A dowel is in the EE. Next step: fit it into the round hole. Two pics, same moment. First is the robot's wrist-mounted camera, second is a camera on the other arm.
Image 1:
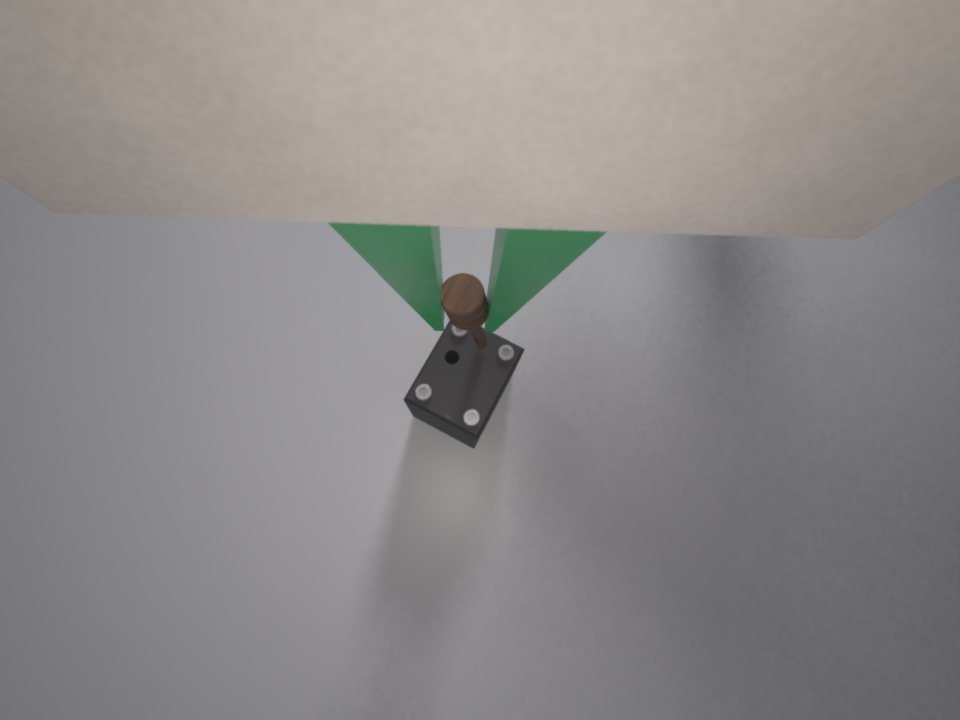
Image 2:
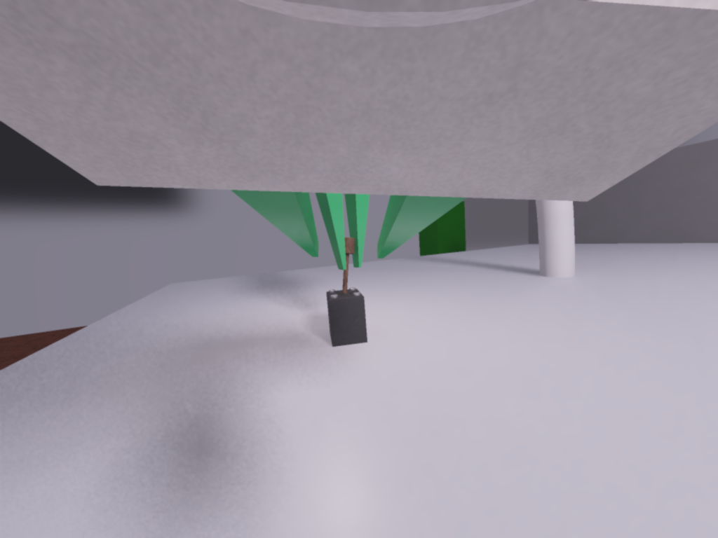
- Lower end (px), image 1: x=482, y=344
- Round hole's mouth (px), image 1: x=452, y=357
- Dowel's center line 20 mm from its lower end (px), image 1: x=474, y=326
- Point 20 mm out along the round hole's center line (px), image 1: x=451, y=340
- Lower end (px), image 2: x=344, y=293
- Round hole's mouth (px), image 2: x=352, y=293
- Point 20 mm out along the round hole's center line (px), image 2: x=350, y=271
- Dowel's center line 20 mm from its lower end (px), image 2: x=345, y=270
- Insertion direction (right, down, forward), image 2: [0.07, 0.99, 0.12]
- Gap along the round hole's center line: 2 mm
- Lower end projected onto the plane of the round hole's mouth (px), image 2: x=344, y=295
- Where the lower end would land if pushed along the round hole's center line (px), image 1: x=481, y=346
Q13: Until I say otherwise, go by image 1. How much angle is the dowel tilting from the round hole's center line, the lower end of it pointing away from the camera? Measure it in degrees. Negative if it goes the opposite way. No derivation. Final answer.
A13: 1
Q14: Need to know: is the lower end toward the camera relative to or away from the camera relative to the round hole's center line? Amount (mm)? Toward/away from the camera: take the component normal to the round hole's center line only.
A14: Away, 5 mm
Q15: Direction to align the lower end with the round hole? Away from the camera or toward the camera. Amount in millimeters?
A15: Toward, 5 mm
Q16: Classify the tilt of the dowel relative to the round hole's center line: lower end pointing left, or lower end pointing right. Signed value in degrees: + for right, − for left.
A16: 10
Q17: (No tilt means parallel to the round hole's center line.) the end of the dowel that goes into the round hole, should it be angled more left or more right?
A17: left
